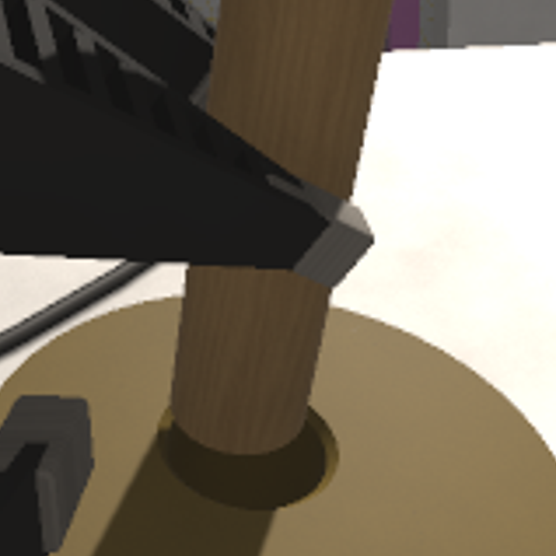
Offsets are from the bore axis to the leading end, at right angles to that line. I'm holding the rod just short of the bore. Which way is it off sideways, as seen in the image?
Left.
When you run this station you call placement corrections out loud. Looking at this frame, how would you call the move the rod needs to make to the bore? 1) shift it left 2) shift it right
2
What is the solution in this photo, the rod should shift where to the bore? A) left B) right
B
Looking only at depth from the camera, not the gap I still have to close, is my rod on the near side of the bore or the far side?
It's on the far side.
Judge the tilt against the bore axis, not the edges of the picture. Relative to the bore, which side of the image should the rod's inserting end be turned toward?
Left
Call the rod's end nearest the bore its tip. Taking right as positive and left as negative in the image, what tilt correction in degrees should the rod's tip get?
-1.8°
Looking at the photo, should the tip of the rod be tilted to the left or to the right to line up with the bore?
To the left.
